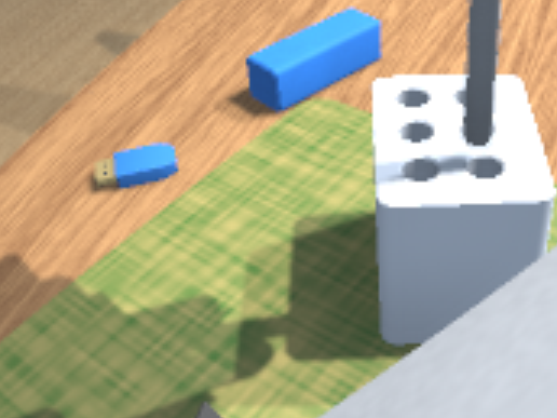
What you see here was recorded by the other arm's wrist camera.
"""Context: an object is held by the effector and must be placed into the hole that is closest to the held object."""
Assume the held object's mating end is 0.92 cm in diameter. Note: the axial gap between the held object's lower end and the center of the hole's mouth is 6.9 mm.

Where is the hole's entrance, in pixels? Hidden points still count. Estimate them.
x=484, y=165
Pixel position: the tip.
x=477, y=141
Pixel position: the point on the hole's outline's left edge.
x=466, y=164
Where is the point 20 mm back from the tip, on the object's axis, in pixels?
x=480, y=85
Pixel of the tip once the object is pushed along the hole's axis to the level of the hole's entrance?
x=476, y=159
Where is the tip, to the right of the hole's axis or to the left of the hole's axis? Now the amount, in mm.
3 mm left
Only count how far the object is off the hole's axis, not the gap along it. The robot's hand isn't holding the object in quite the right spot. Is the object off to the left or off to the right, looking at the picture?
It's off to the left.
